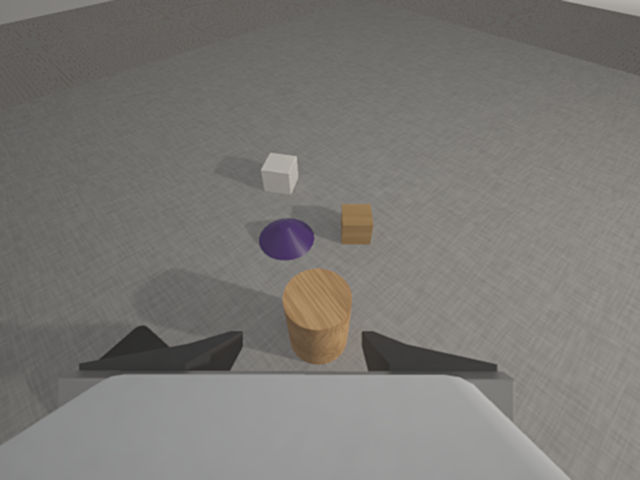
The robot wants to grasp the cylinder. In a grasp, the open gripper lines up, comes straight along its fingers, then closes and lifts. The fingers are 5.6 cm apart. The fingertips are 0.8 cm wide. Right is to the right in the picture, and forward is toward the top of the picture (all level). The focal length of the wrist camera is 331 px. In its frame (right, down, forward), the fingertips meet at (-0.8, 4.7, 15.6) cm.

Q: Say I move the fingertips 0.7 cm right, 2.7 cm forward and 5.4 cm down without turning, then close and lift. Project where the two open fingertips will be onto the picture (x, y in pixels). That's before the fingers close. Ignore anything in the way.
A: (274, 332) and (361, 332)

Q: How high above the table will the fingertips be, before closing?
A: 1.5 cm

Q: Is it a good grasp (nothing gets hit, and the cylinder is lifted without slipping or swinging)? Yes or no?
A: Yes
